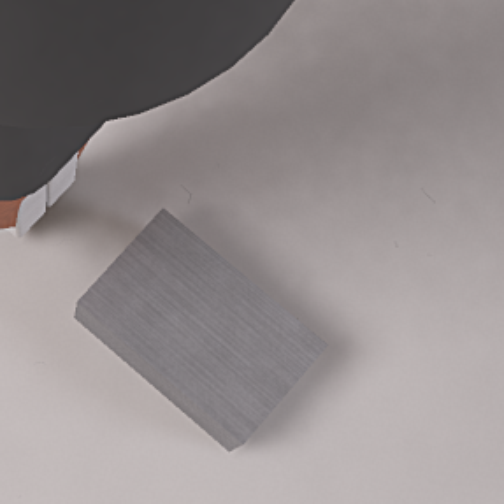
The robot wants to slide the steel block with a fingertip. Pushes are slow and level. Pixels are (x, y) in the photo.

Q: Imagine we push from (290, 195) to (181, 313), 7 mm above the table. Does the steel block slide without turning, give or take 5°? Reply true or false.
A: false
